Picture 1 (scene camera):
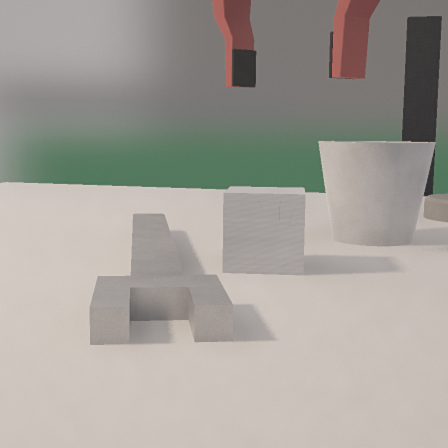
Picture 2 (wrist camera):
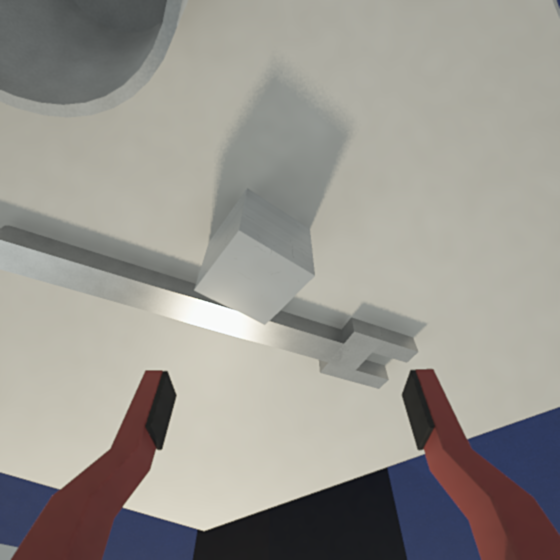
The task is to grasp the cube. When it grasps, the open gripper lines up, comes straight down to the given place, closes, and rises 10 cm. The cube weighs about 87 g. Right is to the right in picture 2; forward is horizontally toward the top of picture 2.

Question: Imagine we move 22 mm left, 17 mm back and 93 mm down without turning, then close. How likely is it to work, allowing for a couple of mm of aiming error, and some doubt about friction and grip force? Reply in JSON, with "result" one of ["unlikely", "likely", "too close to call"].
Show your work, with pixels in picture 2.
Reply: Open fingertips: (180, 269) and (323, 268)
Their height above the table: 14 mm
Way in: clear.
The fingers overlap it by 32 mm from their tips.
They meet a corner or a slope.
That's too steep for friction to hold.
Answer: {"result": "unlikely"}
